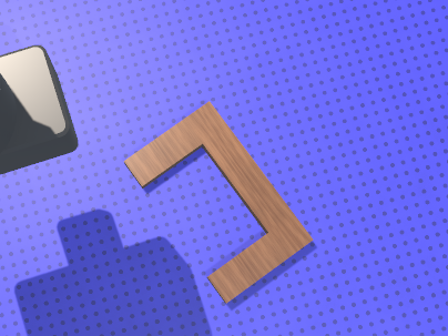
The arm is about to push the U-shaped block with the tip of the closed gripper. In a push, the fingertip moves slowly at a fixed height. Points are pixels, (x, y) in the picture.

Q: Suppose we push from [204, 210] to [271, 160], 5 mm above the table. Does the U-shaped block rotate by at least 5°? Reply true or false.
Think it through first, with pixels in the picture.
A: In the picture, it goes mostly right.
The center of mass is at [227, 193].
The push's line passes through the center of mass.
Pushing right, through the center of mass, slides it with almost no turn.
Answer: false
